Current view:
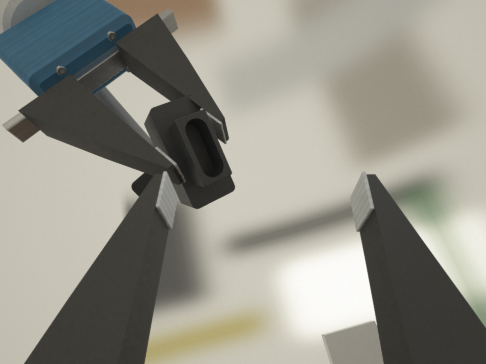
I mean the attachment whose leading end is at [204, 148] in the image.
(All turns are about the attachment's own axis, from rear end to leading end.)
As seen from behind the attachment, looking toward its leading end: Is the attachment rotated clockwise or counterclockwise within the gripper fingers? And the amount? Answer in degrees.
18° counterclockwise
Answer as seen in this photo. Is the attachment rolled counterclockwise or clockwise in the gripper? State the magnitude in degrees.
18° clockwise
